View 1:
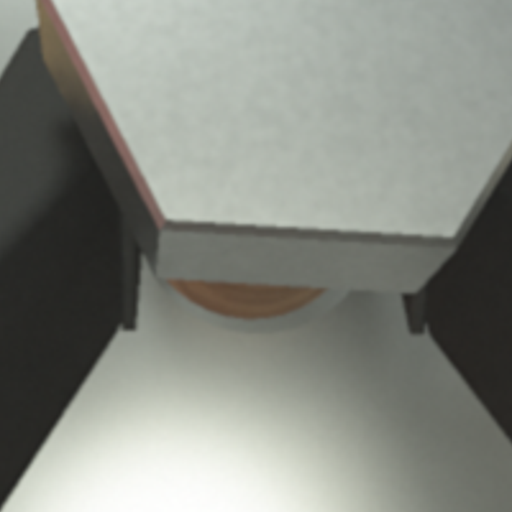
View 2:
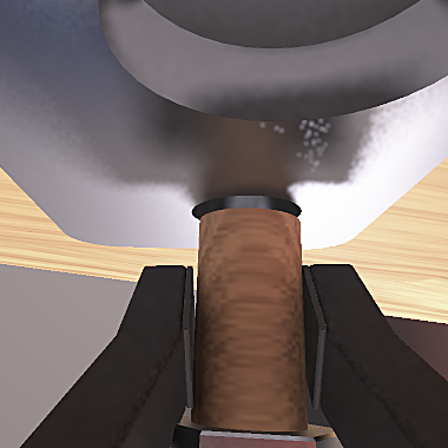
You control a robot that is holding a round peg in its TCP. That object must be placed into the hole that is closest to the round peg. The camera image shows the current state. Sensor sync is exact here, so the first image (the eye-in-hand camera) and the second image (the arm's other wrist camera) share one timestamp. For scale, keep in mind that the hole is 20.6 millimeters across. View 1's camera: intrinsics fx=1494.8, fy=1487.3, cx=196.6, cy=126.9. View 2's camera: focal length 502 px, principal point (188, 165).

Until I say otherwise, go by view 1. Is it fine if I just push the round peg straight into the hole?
Yes. It's lined up and straight, so slide it straight in.
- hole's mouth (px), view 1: (255, 216)
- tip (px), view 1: (249, 211)
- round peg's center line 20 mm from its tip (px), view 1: (271, 141)
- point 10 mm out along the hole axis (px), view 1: (262, 184)
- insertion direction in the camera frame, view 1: [-0.02, 0.31, 0.95]
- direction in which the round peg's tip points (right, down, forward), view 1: [-0.05, 0.31, 0.95]
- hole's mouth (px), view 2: (246, 213)
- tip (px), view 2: (249, 222)
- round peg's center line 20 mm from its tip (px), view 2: (249, 335)
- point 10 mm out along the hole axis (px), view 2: (247, 266)
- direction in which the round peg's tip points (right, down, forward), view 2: [0.05, -0.92, 0.38]
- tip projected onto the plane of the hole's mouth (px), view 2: (249, 213)
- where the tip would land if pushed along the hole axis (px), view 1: (248, 216)

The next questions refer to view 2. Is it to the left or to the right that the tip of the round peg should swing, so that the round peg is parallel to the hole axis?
left

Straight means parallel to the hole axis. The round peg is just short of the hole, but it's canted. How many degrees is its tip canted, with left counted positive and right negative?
-2°

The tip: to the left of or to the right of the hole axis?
right

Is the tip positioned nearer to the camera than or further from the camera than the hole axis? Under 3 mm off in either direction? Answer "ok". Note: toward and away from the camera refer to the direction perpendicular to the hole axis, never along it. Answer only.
ok
